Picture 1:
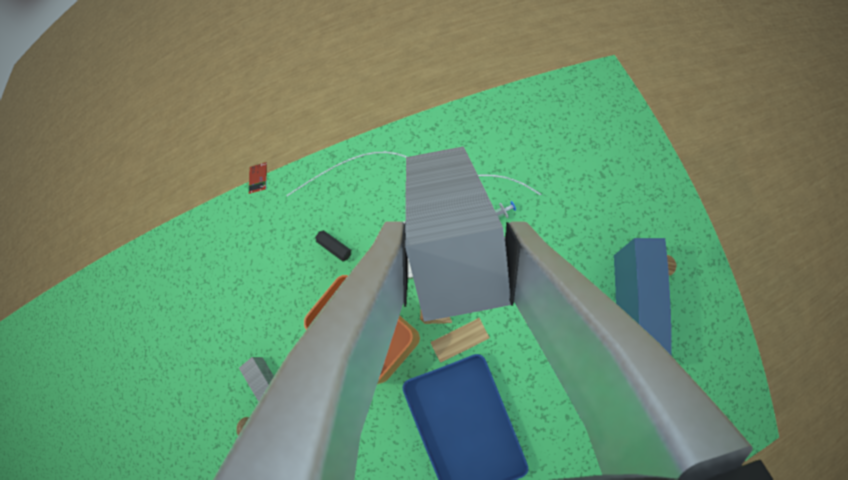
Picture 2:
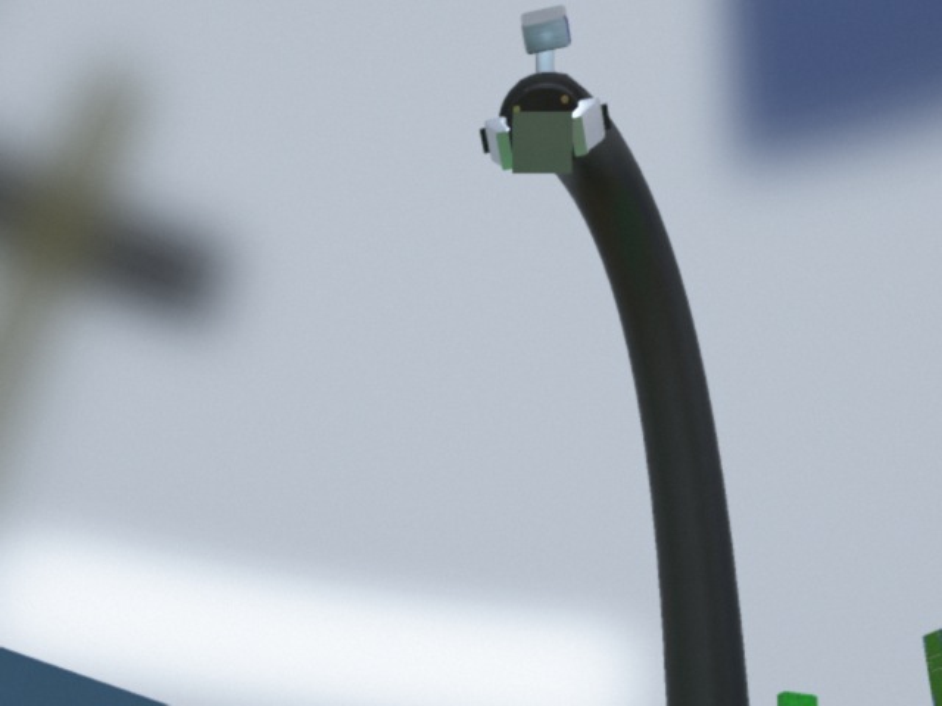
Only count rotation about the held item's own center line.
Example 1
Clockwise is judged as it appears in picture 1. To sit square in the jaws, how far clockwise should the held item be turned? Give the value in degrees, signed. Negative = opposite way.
11
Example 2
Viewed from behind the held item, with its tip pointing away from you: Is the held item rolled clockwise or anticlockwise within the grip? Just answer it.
anticlockwise
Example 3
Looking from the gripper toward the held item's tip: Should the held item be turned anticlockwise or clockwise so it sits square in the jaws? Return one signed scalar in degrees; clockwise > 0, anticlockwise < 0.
11
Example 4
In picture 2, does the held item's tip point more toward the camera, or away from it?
toward
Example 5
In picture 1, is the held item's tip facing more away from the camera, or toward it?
away
